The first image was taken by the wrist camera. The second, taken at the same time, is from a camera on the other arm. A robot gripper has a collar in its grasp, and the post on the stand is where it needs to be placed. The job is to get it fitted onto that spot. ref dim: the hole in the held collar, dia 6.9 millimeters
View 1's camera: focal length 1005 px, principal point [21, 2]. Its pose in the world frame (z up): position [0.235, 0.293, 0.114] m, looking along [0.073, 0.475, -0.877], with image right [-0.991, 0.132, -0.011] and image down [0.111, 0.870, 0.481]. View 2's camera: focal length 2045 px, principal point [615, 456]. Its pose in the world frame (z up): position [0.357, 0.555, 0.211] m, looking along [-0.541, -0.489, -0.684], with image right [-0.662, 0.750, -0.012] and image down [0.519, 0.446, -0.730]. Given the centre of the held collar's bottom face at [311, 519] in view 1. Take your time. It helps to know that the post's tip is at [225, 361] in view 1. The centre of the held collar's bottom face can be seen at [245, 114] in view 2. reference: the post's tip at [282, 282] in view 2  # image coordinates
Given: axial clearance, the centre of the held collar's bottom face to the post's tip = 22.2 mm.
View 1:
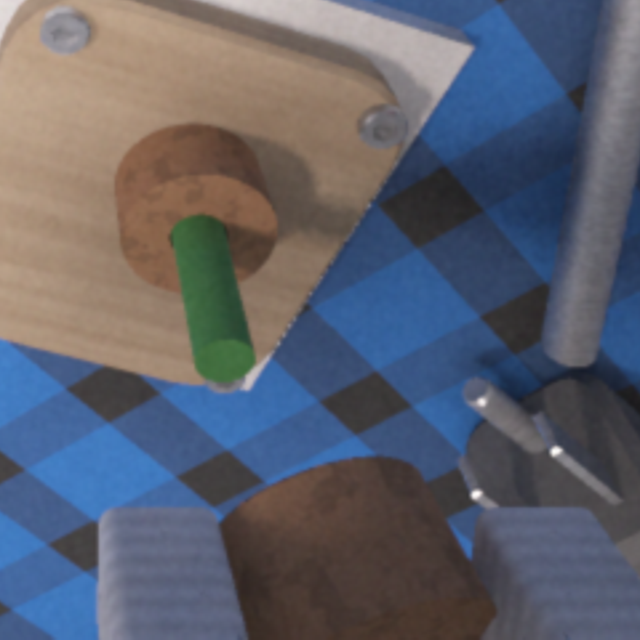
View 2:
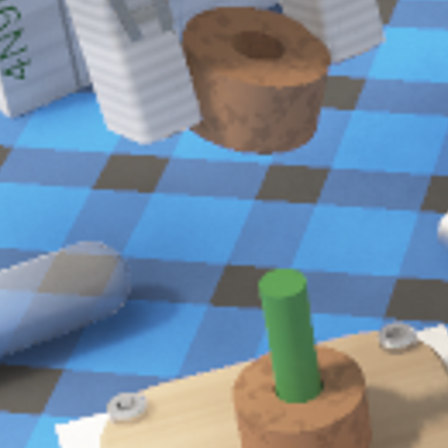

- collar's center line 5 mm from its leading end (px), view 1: [341, 584]
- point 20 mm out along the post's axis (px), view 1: [264, 548]
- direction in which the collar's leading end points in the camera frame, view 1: [-0.23, -0.59, 0.77]
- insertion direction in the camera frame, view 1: [0.01, -0.48, 0.88]
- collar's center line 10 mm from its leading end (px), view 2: [257, 47]
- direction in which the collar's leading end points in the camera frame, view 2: [-0.27, 0.73, 0.63]
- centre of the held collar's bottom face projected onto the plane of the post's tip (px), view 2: [267, 251]
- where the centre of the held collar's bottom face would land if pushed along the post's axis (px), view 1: [257, 310]
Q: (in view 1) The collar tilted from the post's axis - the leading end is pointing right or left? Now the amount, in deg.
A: left, 11°
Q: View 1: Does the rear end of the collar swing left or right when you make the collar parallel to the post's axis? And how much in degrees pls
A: left, 11°
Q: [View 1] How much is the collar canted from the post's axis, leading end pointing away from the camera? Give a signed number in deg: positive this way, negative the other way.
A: -12
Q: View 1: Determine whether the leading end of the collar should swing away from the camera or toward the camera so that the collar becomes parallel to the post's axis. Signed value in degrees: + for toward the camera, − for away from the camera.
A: -12
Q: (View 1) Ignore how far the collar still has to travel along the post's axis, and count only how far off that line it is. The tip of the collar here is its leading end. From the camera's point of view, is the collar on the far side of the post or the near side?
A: The near side
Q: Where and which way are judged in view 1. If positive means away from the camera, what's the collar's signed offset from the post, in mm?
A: -6.3 mm
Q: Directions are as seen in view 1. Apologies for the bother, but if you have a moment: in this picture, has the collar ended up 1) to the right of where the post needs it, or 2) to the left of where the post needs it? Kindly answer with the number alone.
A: 1
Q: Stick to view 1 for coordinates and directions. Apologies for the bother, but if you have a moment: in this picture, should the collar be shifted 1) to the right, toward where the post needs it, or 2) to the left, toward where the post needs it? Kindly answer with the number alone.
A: 2
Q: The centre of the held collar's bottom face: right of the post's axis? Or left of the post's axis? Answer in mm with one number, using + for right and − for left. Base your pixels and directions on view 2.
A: -1.3
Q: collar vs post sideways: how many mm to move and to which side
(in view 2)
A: 1.3 mm, right
